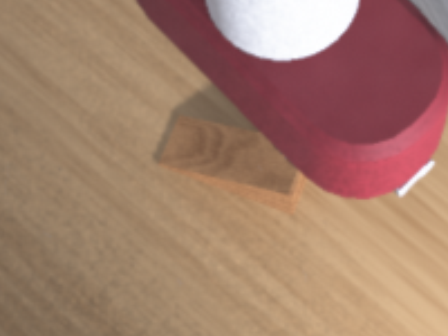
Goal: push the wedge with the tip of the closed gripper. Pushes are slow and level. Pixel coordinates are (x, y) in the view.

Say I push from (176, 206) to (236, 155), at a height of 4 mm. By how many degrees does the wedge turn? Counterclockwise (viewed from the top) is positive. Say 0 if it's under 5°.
-32
